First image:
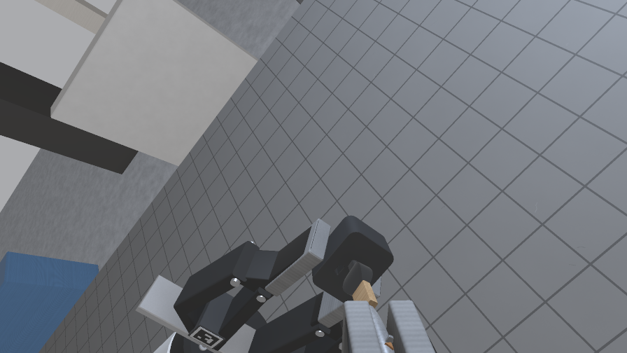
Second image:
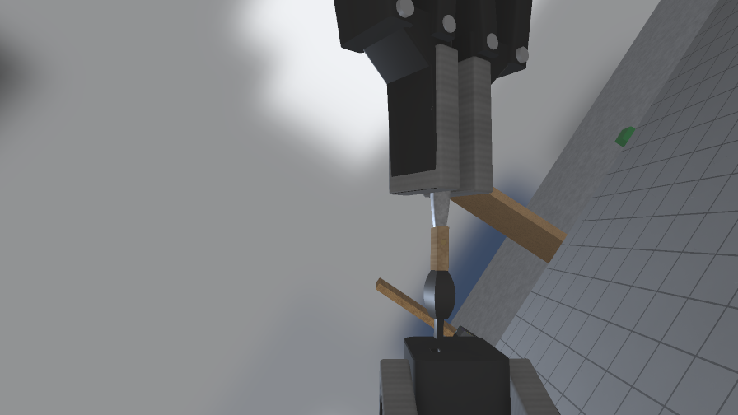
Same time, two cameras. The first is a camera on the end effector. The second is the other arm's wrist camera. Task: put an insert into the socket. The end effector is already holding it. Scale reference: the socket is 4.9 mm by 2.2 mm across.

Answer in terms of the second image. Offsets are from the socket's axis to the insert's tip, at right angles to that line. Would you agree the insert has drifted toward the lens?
No

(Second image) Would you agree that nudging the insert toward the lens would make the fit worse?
No

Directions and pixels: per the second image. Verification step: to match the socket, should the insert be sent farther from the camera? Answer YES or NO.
NO

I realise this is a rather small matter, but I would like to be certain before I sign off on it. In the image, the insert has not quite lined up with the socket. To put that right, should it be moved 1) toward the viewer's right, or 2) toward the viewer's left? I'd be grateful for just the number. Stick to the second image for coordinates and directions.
2

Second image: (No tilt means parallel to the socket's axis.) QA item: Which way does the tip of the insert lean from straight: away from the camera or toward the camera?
The tip leans 2° toward the camera.

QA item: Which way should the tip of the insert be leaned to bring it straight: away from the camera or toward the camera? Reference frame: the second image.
The tip should be leaned 2° away from the camera.

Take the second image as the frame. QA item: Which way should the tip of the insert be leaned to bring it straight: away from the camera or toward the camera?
The tip should be leaned 2° away from the camera.
